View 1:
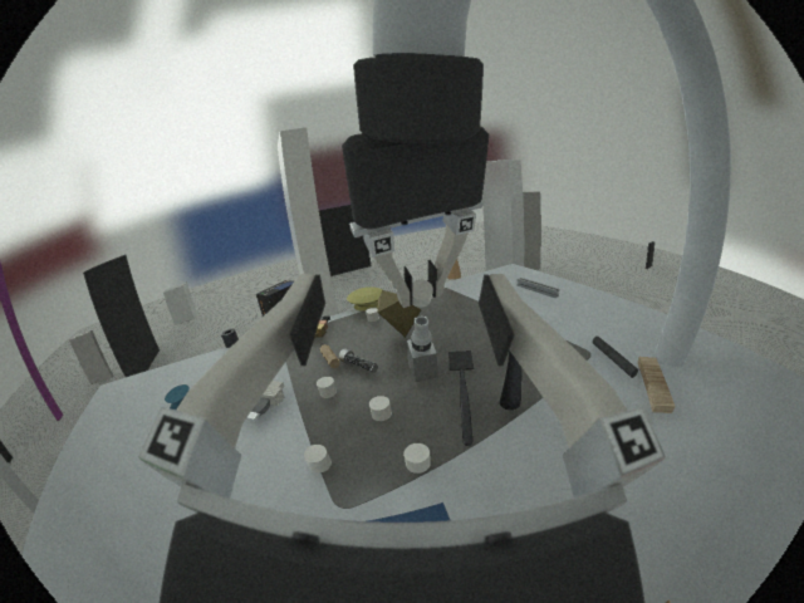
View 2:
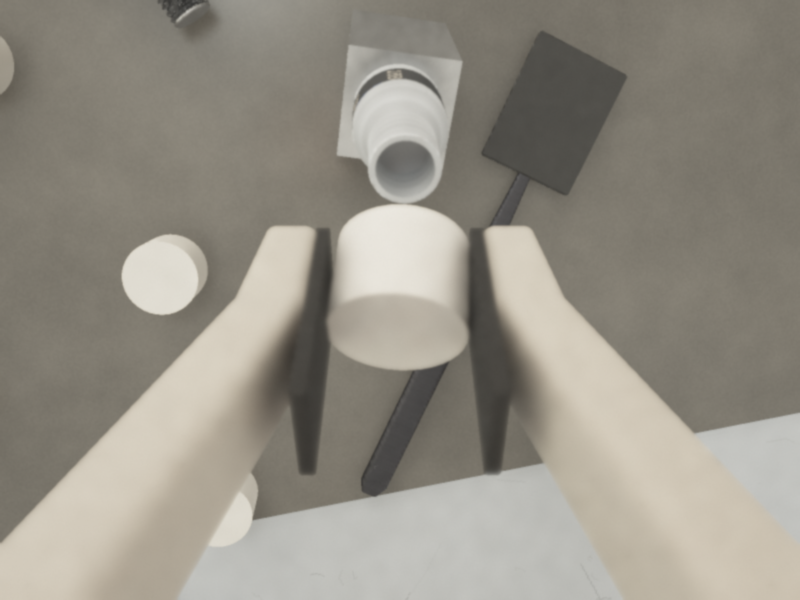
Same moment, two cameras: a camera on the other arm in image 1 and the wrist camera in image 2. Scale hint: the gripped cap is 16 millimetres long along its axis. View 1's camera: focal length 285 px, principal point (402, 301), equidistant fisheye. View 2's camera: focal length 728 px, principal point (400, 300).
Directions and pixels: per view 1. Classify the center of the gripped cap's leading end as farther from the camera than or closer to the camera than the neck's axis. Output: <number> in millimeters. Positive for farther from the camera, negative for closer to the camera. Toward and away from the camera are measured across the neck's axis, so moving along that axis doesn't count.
-1.4

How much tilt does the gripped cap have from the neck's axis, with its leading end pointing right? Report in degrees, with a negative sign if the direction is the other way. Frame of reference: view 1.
-4.1

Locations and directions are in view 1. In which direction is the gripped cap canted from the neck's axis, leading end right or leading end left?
Left

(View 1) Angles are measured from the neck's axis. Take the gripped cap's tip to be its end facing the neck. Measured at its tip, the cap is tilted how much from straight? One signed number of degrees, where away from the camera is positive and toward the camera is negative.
+24.5°

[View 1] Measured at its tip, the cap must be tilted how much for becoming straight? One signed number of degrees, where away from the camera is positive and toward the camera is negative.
-24.5°
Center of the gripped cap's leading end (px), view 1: (420, 297)
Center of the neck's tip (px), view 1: (421, 320)
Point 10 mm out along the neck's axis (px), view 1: (421, 313)
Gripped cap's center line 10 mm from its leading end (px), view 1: (421, 292)
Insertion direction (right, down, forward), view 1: [0.05, 0.76, 0.65]
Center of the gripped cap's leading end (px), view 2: (403, 248)
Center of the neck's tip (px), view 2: (405, 169)
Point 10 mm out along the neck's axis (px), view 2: (407, 188)
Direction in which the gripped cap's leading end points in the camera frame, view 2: [0.07, -0.82, 0.57]
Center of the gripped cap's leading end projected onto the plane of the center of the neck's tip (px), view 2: (396, 173)
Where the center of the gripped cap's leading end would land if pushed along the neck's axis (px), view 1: (420, 321)

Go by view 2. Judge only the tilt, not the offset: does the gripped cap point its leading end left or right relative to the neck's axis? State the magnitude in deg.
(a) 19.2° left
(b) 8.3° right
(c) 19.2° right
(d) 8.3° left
b

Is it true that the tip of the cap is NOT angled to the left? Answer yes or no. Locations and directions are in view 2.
yes
